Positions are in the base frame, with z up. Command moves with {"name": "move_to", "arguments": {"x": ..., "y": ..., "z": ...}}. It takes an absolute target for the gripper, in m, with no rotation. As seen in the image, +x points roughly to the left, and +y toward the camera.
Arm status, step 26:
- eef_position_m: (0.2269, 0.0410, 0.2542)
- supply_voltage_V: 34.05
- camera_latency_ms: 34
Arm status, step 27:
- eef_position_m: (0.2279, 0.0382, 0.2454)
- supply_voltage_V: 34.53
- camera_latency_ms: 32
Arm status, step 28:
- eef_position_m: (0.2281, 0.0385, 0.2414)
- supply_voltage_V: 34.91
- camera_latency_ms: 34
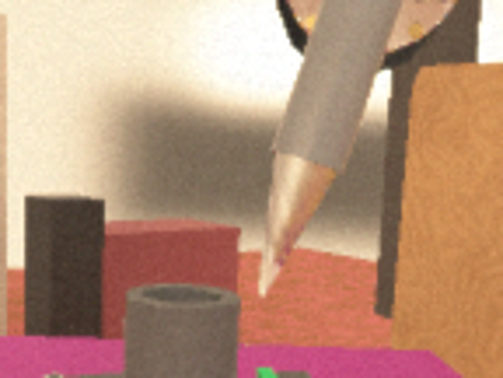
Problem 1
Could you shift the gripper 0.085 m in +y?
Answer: {"name": "move_to", "arguments": {"x": 0.2281, "y": 0.1235, "z": 0.2414}}
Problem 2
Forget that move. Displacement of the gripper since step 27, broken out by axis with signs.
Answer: (0.0002, 0.0003, -0.0040)
